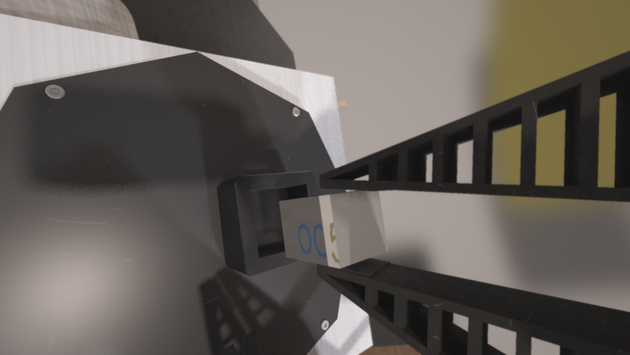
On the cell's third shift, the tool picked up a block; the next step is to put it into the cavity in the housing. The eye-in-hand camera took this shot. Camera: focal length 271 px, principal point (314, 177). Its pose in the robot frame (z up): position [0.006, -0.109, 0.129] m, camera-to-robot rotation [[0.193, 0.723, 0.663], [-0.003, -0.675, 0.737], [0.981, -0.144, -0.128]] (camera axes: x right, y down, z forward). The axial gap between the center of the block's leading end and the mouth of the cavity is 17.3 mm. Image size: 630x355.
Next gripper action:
It's lined up and straight, so guide it straight in.

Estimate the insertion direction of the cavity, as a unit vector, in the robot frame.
[0.52, 0.51, -0.69]

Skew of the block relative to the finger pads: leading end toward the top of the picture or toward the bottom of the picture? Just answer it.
down

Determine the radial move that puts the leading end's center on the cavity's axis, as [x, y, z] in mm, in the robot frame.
[-1.0, 2.1, 0.8]

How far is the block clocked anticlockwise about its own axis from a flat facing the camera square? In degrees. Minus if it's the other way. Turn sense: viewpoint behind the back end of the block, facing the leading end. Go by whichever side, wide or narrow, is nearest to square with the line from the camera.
+10

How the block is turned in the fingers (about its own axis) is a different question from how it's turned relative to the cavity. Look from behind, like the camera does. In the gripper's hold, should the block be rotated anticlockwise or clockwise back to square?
It should be rotated clockwise by 6 degrees.

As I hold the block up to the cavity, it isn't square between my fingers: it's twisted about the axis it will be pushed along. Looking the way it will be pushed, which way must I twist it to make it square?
Clockwise

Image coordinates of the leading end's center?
(305, 224)

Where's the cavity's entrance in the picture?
(284, 218)

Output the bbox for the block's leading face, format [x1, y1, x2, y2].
[278, 195, 329, 257]

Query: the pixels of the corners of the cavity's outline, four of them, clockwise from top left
(250, 189), (306, 184), (314, 243), (259, 258)

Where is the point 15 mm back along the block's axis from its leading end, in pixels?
(330, 224)

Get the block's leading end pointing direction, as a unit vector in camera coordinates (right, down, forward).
[-0.58, 0.13, 0.80]

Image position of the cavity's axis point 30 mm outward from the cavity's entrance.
(328, 217)

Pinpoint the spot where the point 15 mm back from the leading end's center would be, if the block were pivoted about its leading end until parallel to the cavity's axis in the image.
(330, 224)

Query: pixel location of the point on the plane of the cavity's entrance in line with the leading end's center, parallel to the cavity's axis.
(282, 223)
